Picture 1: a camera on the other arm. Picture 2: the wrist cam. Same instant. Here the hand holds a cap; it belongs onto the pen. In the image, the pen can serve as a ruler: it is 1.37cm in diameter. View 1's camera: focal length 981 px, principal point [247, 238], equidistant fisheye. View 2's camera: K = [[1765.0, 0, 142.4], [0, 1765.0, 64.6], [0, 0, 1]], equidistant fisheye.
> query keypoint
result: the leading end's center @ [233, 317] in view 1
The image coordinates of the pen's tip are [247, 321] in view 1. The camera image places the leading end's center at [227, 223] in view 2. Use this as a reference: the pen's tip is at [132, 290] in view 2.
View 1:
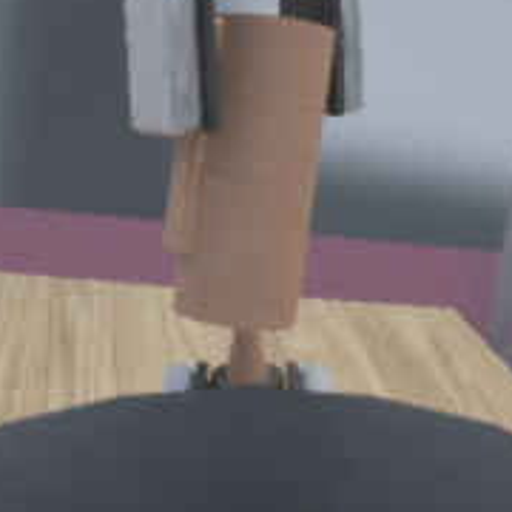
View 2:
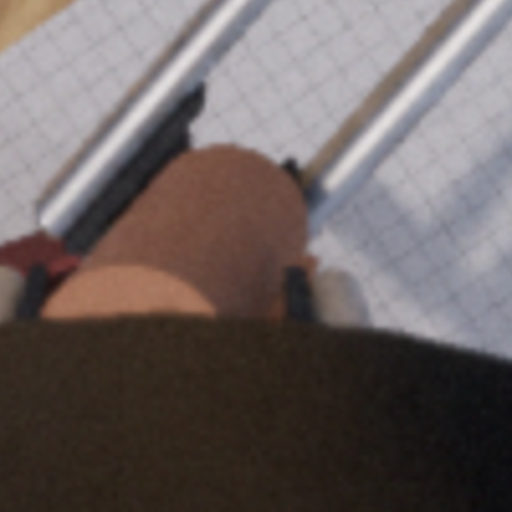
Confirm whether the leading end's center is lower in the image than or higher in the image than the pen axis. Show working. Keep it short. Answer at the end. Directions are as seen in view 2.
Leading end at [227, 223], pen at [132, 290]
Gap along the axis ≈ 5.8 mm
Pushed straight on, it lands at [225, 211]
Its miss has a component of 79.3 px toward the top of the picture
Scale that way ≈ 8.54 px/mm
Offset = 79.3 / 8.54 = 9.3 mm
Answer: Higher
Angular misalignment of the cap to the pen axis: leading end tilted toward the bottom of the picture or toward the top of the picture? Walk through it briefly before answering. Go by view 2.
Leading end at [227, 223]
20 mm back along its center line: [188, 281]
If it were straight, that would be at [233, 271]
The difference has a component of 11.5 px toward the bottom of the picture
At about 9.76 px/mm, that's 11.5 / 9.76 = 1.2 mm
Its tail end leans asin(1.2 / 20) = 3° that way, so its leading end points toward the top of the picture
Answer: Up
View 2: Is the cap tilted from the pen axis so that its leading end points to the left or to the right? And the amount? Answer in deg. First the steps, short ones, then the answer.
Leading end at [227, 223]
20 mm back along its center line: [188, 281]
If it were straight, that would be at [233, 271]
The difference has a component of 44.6 px to the left
At about 10.14 px/mm, that's 44.6 / 10.14 = 4.4 mm
Its tail end leans asin(4.4 / 20) = 13° that way, so its leading end points to the right
Answer: 13° right
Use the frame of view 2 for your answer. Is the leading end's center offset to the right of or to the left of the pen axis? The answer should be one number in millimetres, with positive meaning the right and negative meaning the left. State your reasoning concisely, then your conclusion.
Leading end at [227, 223], pen at [132, 290]
Gap along the axis ≈ 5.8 mm
Pushed straight on, it lands at [225, 211]
Its miss has a component of 92.4 px to the right
Scale that way ≈ 8.83 px/mm
Offset = 92.4 / 8.83 = 10.5 mm
Answer: 10.5
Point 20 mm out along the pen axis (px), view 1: [247, 201]
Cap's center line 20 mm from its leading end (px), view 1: [251, 182]
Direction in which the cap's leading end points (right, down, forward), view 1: [-0.13, 0.99, 0.08]
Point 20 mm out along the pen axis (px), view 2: [128, 343]
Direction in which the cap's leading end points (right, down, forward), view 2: [0.24, -0.20, 0.95]
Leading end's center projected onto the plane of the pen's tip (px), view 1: [233, 354]
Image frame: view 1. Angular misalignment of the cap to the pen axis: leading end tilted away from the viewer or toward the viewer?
Toward
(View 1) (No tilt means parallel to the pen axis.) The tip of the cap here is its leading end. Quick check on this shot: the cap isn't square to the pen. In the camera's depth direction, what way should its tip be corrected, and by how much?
Away from the camera, 11°
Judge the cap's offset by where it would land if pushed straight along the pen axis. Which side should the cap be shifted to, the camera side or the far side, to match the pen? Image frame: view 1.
The far side, 13.8 mm.
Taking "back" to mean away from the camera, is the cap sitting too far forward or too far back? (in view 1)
too far forward
